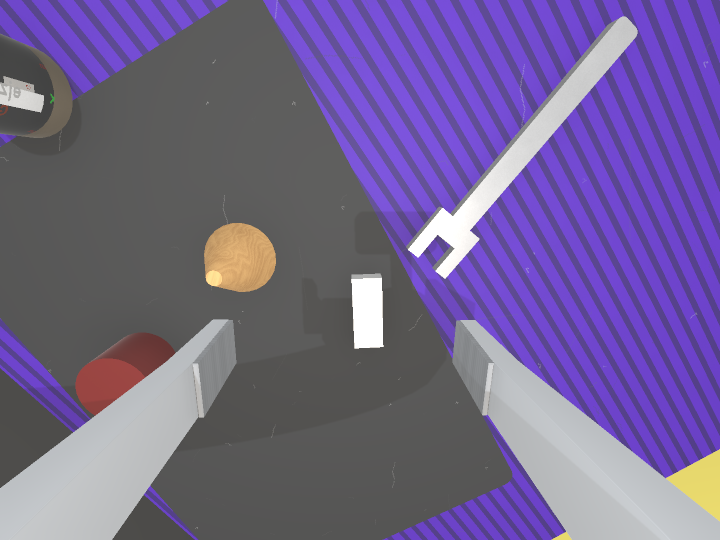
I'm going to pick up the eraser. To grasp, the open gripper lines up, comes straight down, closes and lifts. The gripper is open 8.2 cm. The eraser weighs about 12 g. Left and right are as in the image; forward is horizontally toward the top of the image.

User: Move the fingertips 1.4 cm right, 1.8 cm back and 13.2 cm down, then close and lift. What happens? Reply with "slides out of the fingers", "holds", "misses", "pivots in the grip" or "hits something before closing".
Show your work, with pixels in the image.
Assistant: Open fingertips: [310, 282] and [419, 283]
Their height above the table: 0.5 cm
Way in: clear.
The fingers overlap it by 0.8 cm from their tips.
Width at the pads: 2.2 cm
Once gripped, the pads press on it head-on.
Weight: about 12 g
Center of mass: [367, 311], 2.2 cm horizontally from the middle of where it's gripped
The pads can hold that.
Answer: holds

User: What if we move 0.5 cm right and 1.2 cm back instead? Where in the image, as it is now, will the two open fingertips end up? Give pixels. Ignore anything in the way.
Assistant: [250, 369] and [463, 369]

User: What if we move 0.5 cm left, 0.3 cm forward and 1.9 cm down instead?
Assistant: [235, 316] and [429, 316]

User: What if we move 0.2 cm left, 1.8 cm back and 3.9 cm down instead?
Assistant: [258, 338] and [424, 338]

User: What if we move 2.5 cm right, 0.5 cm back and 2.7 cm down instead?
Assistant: [310, 323] and [489, 323]

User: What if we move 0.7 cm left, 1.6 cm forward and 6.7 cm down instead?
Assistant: [257, 258] and [407, 260]

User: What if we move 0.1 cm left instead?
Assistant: [231, 341] and [450, 341]

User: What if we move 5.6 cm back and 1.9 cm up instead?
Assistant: [233, 508] and [458, 504]

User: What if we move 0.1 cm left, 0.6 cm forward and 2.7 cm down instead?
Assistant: [251, 302] and [435, 302]
